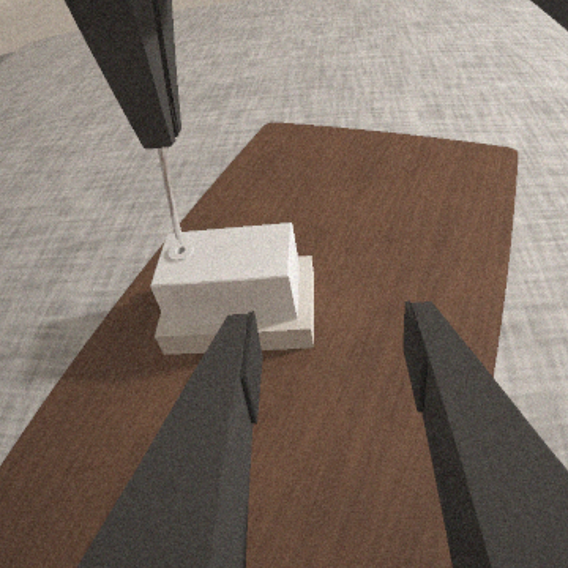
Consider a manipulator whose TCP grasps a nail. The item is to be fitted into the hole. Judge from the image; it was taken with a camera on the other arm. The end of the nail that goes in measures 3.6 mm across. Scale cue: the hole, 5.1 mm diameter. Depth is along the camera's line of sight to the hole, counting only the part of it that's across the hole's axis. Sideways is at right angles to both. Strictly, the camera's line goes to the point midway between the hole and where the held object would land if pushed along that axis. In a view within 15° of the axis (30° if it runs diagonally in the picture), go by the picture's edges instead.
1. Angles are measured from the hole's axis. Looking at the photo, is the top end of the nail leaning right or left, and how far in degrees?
Right, 5.6°
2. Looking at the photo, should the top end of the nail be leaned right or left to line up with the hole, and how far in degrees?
Left, 5.6°
